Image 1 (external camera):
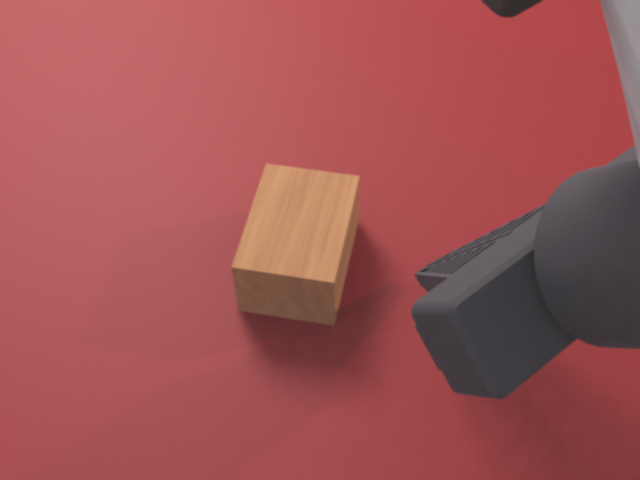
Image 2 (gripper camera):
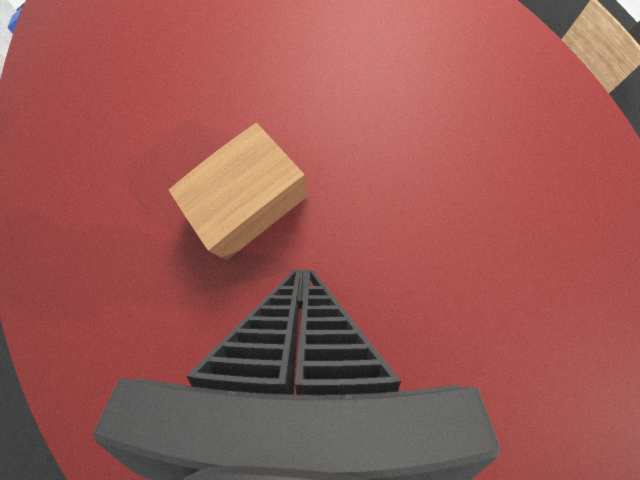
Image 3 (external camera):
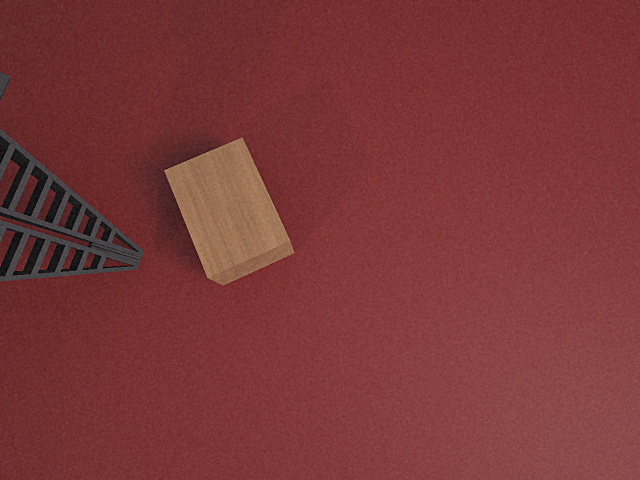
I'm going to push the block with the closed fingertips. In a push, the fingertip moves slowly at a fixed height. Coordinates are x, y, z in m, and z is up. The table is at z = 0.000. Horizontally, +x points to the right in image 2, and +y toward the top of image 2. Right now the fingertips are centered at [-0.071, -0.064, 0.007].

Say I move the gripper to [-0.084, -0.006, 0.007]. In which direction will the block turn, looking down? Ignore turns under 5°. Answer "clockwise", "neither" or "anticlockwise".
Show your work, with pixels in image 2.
The push goes from [303, 273] to [281, 171].
In image 2, it goes mostly up.
The center of mass is at [239, 192]. Projected to the push's height, it's at [243, 197].
The push's line passes right of the center of mass.
Pushing up, right of the center of mass, turns it counterclockwise.
Answer: anticlockwise

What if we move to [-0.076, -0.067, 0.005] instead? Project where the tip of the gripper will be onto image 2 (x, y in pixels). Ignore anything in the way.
[294, 278]
